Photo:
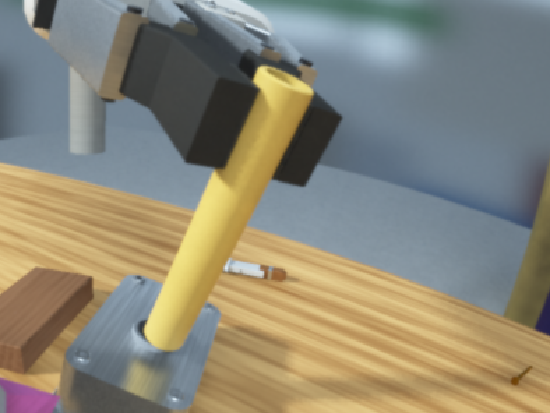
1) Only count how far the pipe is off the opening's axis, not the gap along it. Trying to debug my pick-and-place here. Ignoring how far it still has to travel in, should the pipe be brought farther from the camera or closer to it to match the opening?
Farther

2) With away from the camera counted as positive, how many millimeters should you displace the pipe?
5.1 mm

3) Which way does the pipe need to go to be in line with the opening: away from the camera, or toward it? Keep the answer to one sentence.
It needs to go away from the camera.

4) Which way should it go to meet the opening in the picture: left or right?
Left

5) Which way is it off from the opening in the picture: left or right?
Right

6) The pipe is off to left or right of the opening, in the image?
Right

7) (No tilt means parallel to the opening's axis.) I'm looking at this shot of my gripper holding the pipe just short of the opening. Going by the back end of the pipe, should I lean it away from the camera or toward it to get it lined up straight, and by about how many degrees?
Away from the camera, 11°

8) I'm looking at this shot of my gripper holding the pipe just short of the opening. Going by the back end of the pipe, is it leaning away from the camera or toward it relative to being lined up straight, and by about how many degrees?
Toward the camera, 11°

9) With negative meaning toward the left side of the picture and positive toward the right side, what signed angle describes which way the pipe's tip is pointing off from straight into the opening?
-4°

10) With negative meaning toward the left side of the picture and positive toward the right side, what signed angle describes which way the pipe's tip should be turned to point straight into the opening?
+4°
